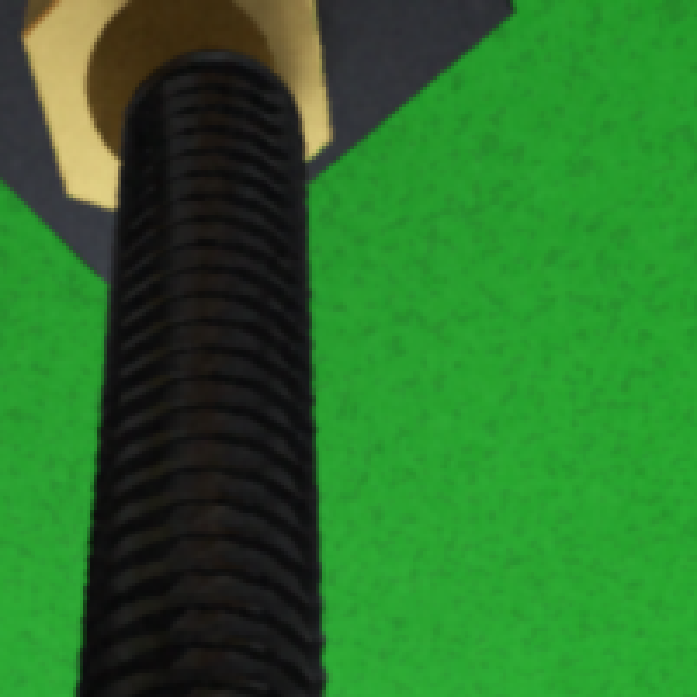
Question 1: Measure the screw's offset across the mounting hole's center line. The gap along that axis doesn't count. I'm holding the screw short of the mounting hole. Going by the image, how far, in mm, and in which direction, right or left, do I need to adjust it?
3.4 mm, left

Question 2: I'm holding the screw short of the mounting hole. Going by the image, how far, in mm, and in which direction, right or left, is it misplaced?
3.4 mm, right

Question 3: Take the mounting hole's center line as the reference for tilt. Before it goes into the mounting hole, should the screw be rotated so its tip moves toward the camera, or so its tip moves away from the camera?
It should be rotated so its tip moves away from the camera.

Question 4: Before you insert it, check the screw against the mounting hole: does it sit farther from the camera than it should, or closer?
Farther

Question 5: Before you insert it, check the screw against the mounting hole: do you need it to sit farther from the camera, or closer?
Closer

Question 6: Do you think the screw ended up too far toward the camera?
No
